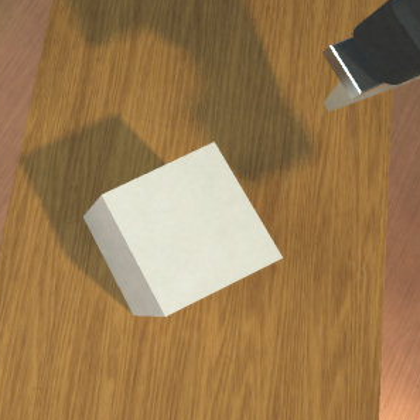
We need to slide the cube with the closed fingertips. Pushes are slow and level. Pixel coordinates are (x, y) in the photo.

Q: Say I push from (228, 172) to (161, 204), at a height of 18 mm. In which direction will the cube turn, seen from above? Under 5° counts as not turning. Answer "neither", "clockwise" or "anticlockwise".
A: anticlockwise
